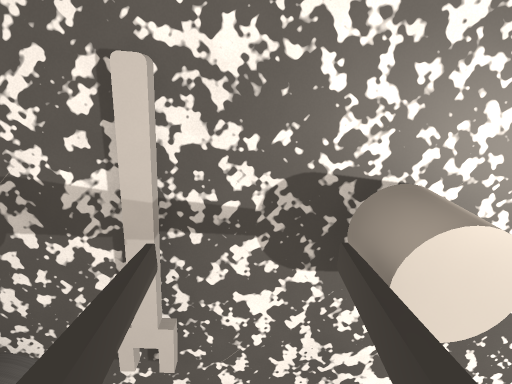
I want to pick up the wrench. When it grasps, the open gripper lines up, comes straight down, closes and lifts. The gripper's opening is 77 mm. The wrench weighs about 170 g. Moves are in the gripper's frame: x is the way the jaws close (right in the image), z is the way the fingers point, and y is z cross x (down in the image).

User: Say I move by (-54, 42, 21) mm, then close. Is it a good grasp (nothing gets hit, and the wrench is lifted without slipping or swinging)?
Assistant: Yes

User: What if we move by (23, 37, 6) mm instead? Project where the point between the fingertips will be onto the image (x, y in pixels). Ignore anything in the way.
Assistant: (295, 314)
